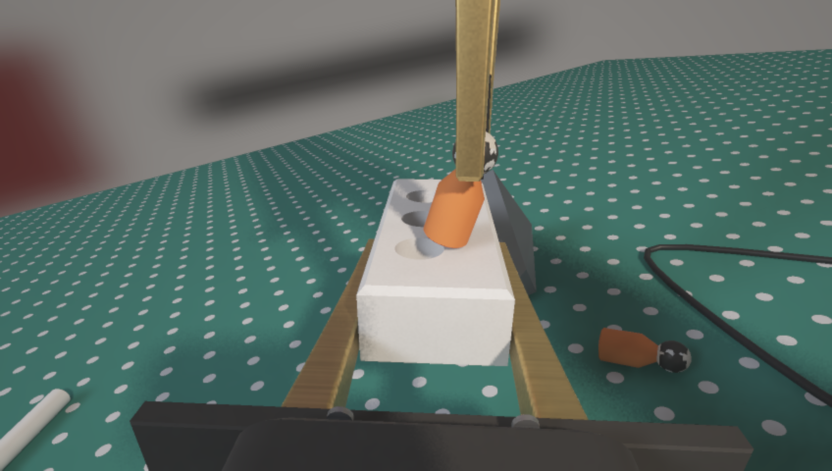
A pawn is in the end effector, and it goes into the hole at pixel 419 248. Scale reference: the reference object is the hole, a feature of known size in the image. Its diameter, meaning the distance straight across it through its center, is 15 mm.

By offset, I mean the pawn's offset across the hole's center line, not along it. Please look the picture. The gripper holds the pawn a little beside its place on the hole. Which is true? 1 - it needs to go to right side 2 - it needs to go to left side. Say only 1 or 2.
2
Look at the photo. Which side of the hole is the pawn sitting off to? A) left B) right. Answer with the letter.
B
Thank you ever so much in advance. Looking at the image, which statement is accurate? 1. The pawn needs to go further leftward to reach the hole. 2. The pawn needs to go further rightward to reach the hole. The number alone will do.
1
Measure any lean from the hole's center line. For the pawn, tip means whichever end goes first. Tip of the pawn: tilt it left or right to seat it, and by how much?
Right by 16°
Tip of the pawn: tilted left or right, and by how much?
Left by 16°
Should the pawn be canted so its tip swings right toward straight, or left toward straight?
Right
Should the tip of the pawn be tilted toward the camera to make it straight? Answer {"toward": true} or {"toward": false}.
{"toward": true}
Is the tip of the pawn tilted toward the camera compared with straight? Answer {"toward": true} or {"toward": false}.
{"toward": false}
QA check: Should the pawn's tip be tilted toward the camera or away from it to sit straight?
The tip should be tilted 4° toward the camera.
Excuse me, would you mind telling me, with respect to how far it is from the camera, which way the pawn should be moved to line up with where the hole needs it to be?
Nearer the camera
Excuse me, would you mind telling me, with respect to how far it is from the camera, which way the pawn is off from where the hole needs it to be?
Too far from the camera
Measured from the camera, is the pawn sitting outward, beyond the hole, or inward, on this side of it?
Outward
